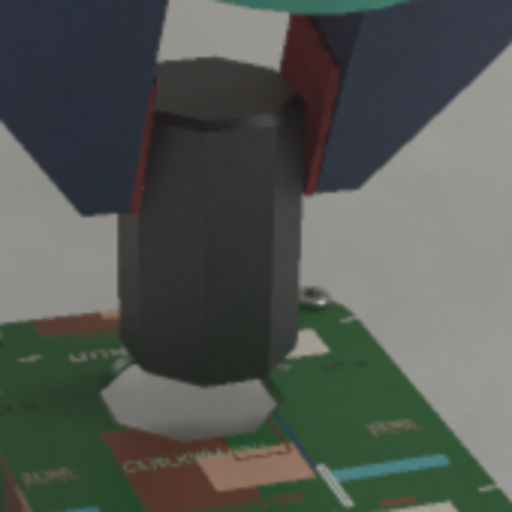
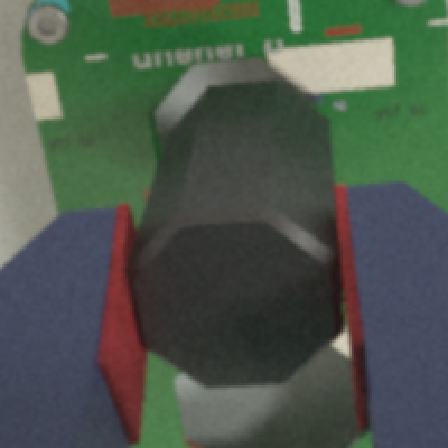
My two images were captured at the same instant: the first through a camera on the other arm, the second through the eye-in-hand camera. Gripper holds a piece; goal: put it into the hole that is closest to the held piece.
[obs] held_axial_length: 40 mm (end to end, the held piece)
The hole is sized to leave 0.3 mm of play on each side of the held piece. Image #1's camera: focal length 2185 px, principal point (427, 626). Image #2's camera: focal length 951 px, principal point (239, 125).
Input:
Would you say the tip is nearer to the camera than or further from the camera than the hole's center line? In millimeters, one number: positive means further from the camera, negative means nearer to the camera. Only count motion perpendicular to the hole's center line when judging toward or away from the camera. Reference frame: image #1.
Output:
0.9

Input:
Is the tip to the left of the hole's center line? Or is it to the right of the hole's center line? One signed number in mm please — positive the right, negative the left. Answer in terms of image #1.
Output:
2.6

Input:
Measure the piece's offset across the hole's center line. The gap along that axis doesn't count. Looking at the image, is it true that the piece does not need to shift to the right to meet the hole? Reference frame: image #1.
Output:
Yes

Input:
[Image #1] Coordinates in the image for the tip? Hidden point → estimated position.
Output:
(208, 349)

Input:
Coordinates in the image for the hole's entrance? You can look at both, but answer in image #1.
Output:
(189, 391)

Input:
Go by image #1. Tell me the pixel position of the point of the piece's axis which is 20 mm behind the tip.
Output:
(209, 223)

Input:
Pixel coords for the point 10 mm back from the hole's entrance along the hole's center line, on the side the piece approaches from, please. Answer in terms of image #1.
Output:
(191, 331)

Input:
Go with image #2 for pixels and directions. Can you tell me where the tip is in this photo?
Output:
(252, 153)

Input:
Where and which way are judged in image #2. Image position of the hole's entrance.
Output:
(236, 136)

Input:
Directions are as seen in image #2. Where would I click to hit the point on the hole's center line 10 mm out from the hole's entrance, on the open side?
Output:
(233, 164)

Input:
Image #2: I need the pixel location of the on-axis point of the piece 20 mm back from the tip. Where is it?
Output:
(245, 219)

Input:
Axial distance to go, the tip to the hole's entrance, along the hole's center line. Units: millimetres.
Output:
6.8 mm

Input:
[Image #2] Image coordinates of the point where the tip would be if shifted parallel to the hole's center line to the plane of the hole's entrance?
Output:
(253, 134)

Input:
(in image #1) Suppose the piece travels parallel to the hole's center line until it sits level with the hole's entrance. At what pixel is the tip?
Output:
(206, 389)
